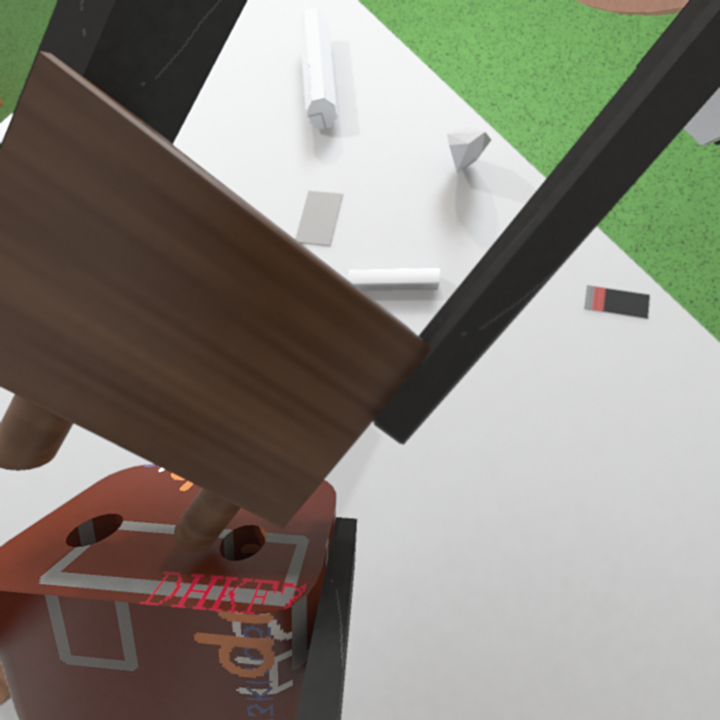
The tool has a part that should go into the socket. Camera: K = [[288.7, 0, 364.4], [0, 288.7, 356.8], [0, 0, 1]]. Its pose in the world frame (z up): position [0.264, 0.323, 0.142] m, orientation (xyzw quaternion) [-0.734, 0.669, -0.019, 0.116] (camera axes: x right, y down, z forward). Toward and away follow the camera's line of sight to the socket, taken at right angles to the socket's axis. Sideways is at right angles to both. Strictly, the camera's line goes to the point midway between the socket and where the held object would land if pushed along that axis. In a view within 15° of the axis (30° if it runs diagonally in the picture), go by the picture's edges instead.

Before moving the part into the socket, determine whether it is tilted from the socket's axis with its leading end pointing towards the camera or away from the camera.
Away

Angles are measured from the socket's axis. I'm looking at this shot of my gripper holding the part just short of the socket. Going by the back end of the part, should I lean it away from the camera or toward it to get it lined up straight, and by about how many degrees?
Away from the camera, 25°

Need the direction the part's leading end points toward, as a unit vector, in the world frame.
[-0.78, 0.56, -0.26]

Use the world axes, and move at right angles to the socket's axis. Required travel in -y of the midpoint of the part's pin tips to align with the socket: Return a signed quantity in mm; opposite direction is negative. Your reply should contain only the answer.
4.1

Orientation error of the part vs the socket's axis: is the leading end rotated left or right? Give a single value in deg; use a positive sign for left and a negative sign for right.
25

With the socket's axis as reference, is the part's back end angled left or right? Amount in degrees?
Right, 25°

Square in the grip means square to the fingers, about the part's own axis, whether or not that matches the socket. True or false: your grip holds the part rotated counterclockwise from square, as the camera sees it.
True

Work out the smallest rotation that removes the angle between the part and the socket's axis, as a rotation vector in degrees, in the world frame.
[-13, -4, 31]

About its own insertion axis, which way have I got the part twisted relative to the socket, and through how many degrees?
Counterclockwise, through 8 degrees.

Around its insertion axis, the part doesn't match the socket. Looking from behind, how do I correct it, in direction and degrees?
Clockwise by 8°
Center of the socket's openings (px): (169, 535)
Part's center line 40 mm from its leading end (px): (246, 292)
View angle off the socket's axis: 51°
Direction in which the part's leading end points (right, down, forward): [-0.60, 0.77, 0.19]
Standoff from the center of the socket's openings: 11.1 mm
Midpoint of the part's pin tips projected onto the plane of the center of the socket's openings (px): (123, 554)
